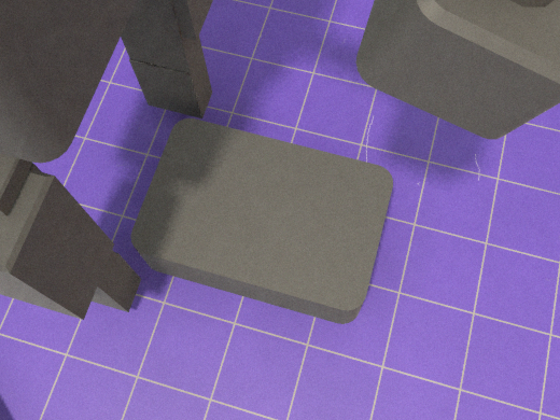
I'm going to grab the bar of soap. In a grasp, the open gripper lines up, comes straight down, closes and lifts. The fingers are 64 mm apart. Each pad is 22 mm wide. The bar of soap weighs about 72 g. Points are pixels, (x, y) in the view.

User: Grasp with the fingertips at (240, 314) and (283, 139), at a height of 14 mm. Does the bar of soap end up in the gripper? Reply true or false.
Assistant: true
